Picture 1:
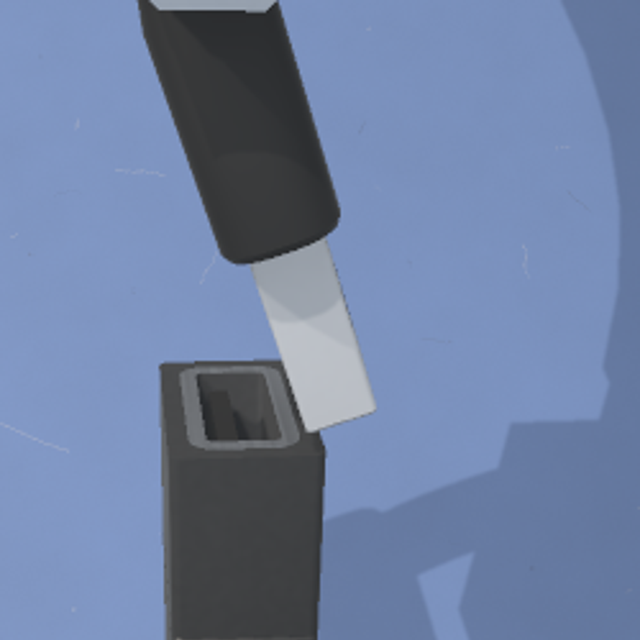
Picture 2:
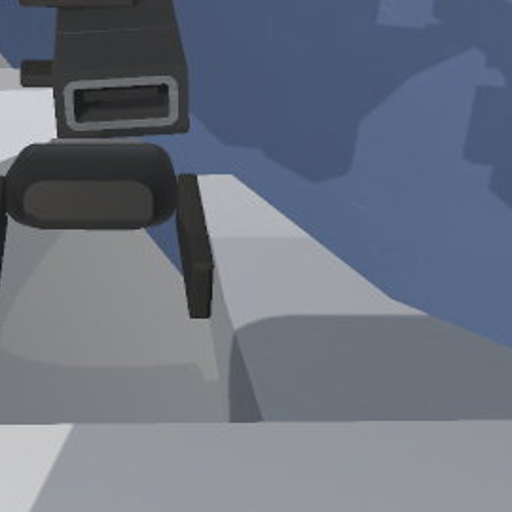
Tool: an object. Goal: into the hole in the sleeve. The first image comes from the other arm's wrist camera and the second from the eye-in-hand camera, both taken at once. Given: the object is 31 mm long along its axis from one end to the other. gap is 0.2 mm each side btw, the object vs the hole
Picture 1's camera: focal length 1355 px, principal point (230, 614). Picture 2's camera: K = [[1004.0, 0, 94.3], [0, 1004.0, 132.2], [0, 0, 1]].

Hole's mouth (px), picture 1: (236, 405)
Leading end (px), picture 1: (334, 386)
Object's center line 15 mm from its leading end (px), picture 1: (261, 161)
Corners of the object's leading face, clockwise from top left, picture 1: (294, 362), (358, 341), (378, 413), (307, 436)
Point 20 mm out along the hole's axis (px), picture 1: (239, 91)
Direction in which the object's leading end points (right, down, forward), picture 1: [0.32, 0.79, 0.51]
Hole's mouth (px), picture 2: (121, 103)
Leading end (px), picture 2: (96, 155)
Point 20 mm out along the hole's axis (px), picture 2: (127, 181)
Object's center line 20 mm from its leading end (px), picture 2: (91, 184)
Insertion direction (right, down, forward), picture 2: [-0.01, -0.46, 0.89]
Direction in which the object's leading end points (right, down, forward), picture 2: [0.03, -0.14, 0.99]
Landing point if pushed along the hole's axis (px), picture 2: (96, 145)
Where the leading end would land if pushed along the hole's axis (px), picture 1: (332, 423)

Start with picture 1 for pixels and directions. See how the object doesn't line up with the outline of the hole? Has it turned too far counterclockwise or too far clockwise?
clockwise

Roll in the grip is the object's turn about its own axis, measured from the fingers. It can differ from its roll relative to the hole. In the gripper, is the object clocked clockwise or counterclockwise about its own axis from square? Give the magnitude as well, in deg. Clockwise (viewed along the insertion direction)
0°

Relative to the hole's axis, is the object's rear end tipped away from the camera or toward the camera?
Toward

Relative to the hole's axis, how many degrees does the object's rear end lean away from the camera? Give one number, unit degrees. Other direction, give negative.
-3

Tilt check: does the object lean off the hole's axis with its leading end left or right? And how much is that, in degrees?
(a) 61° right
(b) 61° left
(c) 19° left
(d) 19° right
d

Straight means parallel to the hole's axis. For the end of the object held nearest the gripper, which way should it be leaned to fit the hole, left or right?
right

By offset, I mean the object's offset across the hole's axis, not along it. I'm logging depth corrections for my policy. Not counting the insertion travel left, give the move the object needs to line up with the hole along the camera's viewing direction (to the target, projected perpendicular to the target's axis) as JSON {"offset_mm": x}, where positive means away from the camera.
{"offset_mm": 2.9}

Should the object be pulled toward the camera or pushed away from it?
pushed

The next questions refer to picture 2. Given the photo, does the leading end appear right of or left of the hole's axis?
Left
